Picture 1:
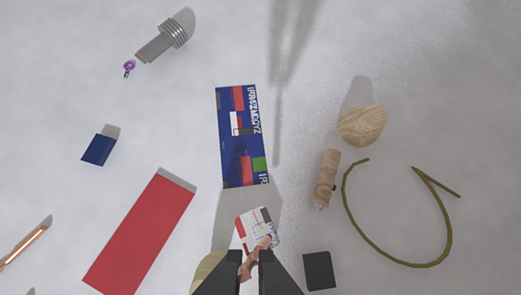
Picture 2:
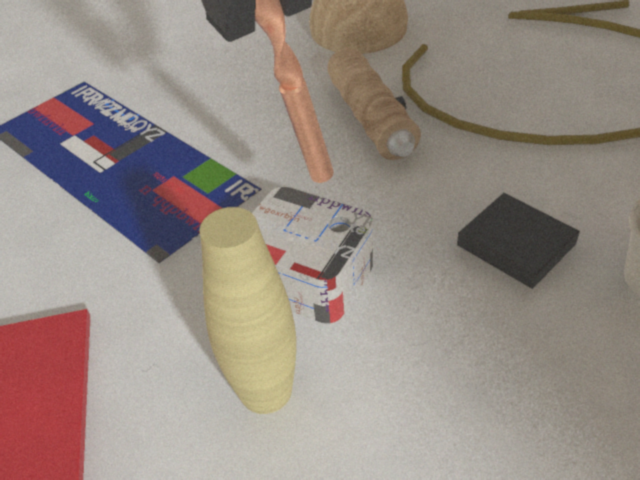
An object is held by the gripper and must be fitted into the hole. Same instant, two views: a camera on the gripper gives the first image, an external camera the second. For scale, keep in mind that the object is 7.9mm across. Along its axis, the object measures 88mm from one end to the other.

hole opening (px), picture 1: (268, 238)
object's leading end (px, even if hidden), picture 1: (266, 239)
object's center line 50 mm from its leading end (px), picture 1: (256, 255)
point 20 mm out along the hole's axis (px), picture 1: (270, 242)
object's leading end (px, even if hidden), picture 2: (322, 175)
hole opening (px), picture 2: (339, 223)
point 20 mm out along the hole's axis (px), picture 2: (336, 180)
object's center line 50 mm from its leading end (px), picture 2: (281, 53)
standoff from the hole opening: 22.5 mm
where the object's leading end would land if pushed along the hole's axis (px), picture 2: (326, 224)
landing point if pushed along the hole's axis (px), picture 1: (264, 234)
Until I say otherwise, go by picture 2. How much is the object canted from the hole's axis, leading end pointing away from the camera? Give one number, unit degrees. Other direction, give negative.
+7.1
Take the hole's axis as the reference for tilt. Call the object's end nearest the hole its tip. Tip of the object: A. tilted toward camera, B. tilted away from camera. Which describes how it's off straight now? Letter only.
B
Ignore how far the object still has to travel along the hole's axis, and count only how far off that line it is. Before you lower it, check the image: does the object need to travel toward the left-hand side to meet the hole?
No
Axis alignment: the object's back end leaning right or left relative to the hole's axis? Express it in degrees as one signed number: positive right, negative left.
-9.5
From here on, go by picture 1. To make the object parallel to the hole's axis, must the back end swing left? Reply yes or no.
no
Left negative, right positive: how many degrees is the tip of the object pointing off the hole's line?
11.9°
